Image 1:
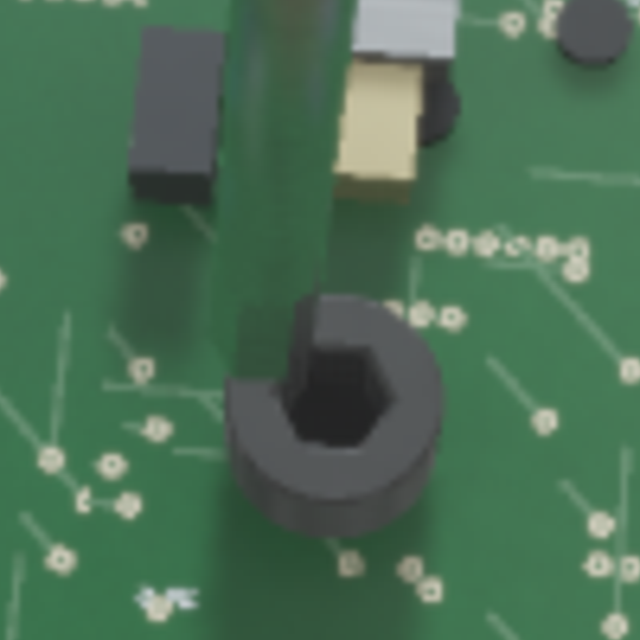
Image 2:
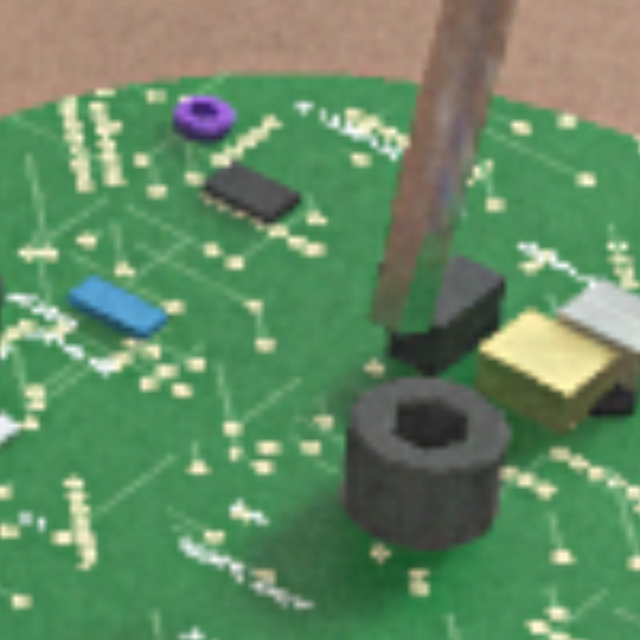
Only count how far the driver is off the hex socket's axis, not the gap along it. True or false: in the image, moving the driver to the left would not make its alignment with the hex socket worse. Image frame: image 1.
False
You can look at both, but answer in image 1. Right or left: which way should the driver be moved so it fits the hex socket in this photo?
right
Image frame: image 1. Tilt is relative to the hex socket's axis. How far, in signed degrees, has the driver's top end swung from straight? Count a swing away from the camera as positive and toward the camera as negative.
+8°
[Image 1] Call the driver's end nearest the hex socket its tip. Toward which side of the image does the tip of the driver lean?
Left
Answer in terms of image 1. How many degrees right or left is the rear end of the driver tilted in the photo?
3° right.
